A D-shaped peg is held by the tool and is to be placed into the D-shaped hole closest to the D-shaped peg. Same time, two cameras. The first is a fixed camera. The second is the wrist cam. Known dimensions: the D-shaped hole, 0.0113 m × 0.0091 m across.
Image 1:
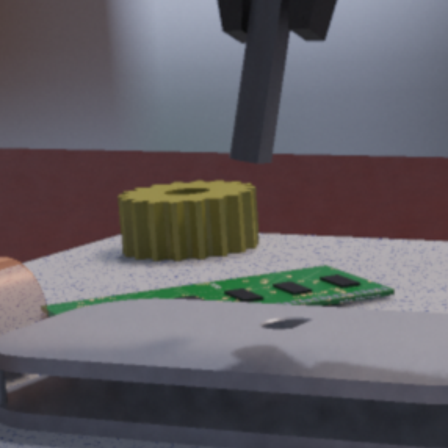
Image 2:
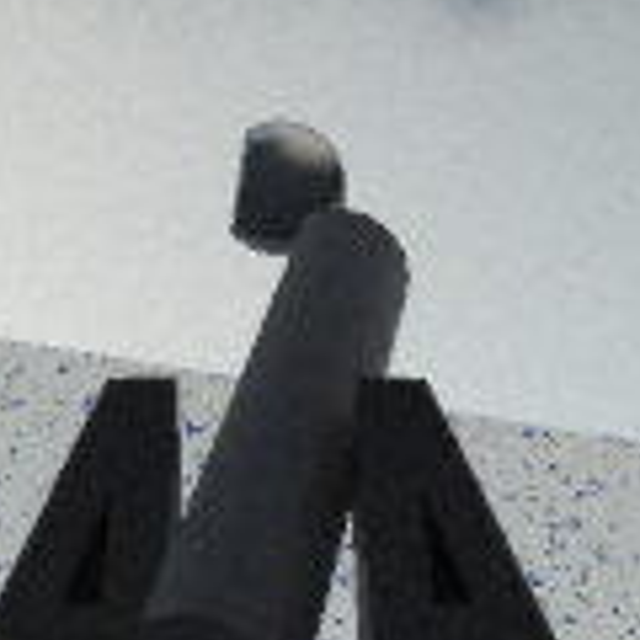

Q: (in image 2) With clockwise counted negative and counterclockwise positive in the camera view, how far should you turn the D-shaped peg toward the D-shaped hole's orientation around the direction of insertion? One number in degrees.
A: -9°
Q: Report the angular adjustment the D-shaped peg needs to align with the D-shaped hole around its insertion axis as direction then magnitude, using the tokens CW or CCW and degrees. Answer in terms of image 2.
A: CW 9
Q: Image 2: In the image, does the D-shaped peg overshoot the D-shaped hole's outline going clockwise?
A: No.
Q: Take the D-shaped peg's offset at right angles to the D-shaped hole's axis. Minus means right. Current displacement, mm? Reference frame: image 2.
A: -4.3 mm
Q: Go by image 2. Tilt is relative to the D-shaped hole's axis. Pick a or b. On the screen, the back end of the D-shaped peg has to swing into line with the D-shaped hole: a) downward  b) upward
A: b
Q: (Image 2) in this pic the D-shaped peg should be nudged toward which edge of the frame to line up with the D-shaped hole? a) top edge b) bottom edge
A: b
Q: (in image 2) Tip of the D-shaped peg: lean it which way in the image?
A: Left
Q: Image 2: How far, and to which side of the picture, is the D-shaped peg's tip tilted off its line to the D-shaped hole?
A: 10° to the right
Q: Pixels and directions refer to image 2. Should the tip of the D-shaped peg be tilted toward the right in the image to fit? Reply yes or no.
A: no
